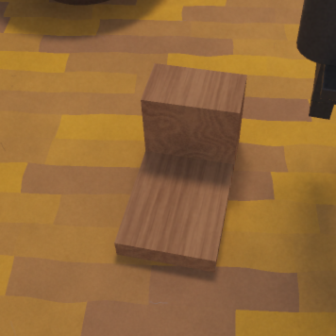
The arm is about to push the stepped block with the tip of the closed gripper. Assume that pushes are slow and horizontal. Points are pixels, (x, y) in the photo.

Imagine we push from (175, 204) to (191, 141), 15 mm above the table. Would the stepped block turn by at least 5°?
No
